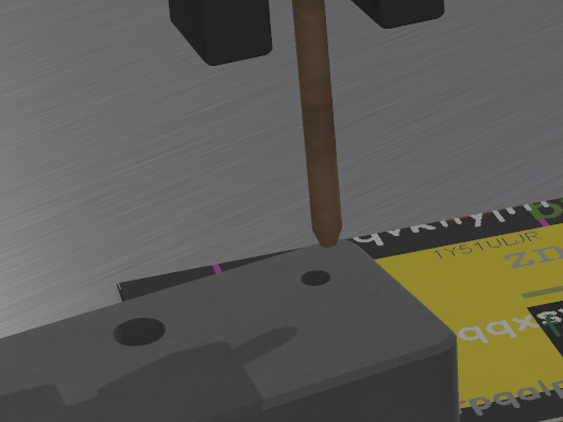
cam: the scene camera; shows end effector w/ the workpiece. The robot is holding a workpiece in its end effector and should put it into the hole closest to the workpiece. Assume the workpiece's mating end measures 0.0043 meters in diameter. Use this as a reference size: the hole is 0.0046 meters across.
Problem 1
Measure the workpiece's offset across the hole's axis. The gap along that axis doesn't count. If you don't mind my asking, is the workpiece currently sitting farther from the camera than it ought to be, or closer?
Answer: closer
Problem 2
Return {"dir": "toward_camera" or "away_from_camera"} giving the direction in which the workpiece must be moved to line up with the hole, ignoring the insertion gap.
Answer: {"dir": "away_from_camera"}
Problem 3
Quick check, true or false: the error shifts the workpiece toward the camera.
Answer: True
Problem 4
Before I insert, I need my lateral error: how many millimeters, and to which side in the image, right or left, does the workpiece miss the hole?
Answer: 2 mm, right
